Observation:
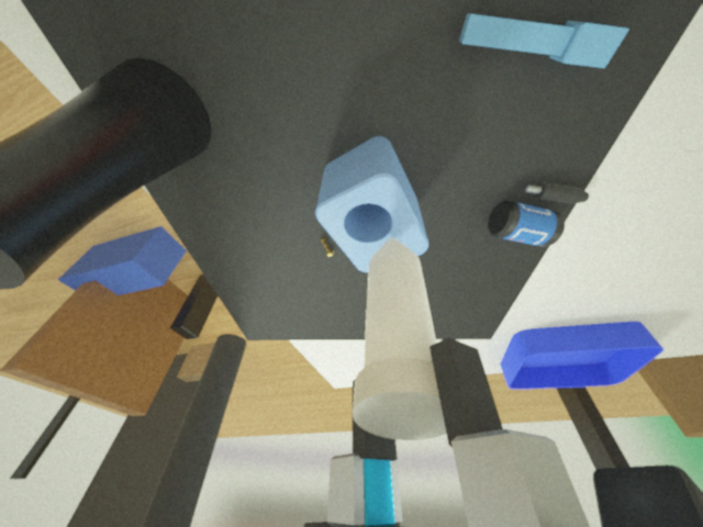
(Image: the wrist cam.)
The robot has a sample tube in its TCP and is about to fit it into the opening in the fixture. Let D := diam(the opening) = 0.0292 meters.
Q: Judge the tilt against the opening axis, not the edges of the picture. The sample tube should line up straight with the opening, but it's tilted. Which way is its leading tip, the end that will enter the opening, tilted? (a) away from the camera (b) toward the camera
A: a

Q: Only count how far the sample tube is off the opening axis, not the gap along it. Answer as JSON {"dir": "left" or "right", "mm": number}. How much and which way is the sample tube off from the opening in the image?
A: {"dir": "right", "mm": 13.8}

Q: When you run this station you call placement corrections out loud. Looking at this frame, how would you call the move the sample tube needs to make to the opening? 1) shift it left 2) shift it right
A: 1

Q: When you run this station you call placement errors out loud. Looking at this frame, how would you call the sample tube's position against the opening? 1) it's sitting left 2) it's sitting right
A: 2

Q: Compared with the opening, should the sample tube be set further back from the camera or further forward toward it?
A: Further forward

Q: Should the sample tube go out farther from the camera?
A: No

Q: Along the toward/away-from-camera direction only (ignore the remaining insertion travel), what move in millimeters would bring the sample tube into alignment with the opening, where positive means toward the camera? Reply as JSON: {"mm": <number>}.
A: {"mm": 12.8}

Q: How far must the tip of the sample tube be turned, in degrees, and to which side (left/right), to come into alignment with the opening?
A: 2 degrees, left

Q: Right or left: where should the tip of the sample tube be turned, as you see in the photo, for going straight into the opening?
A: left

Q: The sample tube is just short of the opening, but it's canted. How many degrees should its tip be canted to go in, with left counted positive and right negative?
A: +2°
